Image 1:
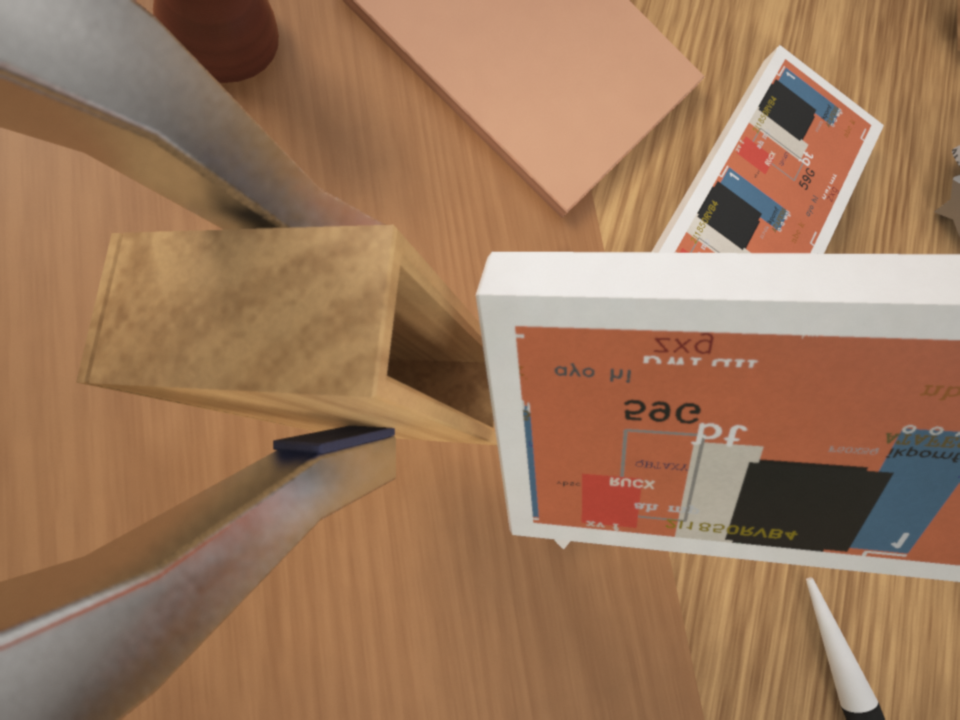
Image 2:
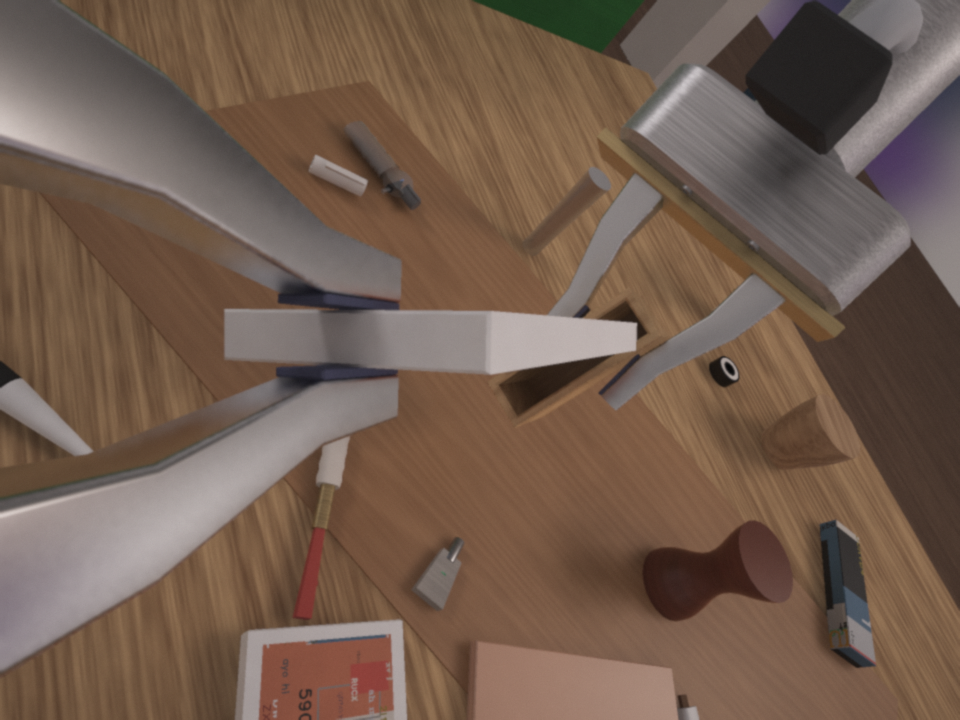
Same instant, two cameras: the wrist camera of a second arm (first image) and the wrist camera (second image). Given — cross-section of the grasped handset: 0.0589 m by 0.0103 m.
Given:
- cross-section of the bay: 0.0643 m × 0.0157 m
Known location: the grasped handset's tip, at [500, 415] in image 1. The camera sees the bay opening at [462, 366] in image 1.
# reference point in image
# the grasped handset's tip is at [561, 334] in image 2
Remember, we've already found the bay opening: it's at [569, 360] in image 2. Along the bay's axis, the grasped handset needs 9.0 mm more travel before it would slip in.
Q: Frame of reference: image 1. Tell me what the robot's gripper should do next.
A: Tilt the grasped handset's back end 3° towards the camera, pivoting on its tip. Roll it 35° counterclockwise, as seen from its back end. Shift the grasped handset 8 mm up in the image and 6 mm away from the camera. Then push it straight in.
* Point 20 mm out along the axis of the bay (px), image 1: [570, 370]
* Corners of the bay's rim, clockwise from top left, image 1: [403, 261], [502, 363], [497, 428], [389, 374]
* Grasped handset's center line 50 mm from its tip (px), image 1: [820, 435]
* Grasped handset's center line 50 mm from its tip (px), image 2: [516, 335]
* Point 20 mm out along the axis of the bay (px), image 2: [556, 361]
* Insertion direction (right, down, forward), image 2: [0.37, -0.01, 0.93]
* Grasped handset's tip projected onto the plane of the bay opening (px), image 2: [566, 335]
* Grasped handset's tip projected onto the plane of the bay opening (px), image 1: [450, 412]

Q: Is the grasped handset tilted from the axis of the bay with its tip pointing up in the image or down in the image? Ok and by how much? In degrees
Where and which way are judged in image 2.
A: Up, 1°
